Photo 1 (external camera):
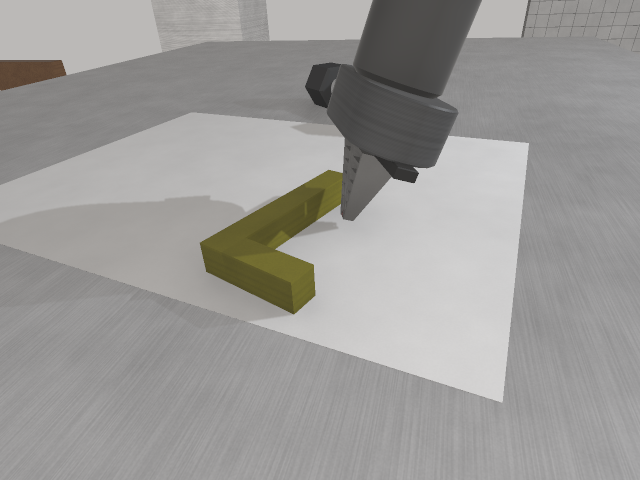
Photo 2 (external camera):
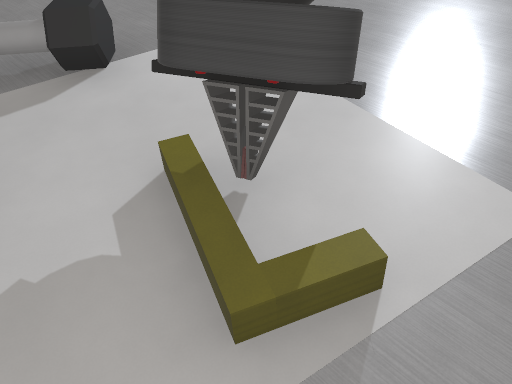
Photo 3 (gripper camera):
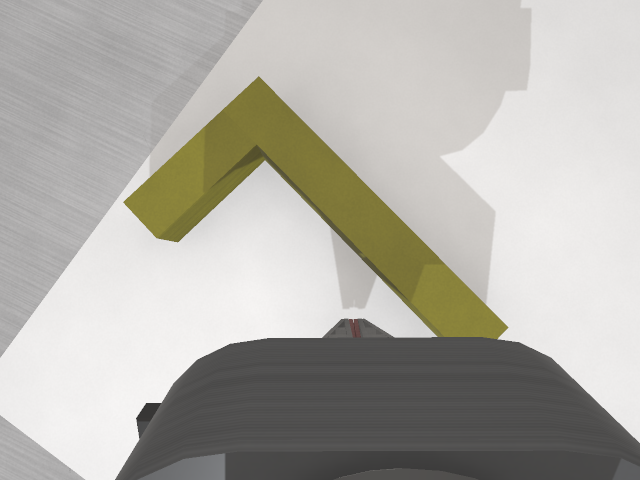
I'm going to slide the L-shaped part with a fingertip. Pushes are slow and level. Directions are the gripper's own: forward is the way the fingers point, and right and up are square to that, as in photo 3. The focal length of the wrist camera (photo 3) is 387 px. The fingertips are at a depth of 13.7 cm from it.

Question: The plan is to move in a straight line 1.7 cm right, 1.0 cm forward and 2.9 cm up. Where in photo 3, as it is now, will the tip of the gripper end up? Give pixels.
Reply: [399, 238]

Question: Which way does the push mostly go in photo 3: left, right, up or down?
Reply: up

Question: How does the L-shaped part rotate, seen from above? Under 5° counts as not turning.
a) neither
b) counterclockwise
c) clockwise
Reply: b
